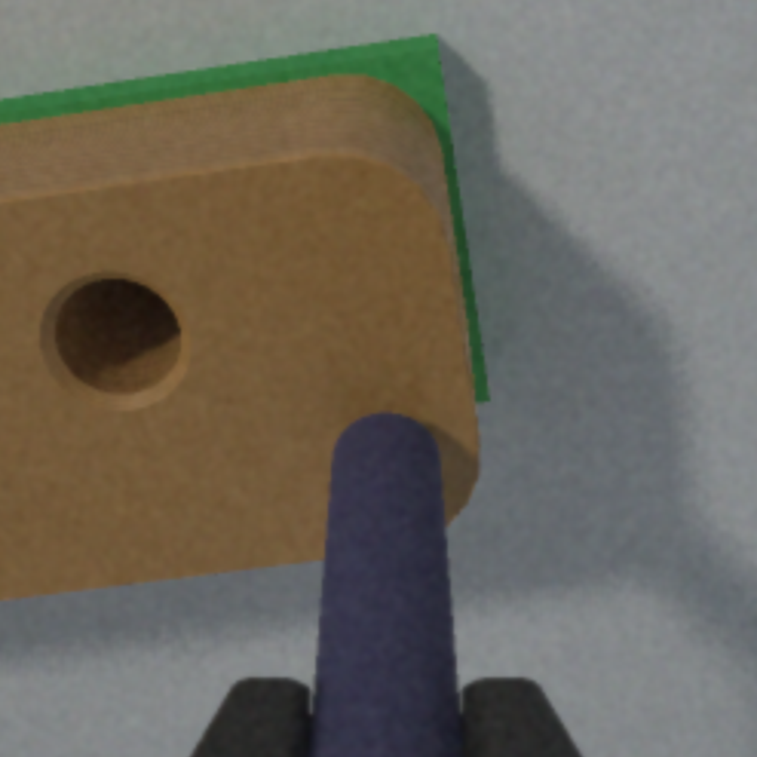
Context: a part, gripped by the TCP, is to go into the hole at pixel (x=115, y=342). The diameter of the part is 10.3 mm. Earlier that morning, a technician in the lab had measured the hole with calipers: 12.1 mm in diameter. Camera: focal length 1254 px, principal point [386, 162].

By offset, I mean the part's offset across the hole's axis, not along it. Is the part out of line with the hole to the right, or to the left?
right

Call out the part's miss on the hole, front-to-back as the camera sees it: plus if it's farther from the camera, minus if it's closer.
+4.0 mm
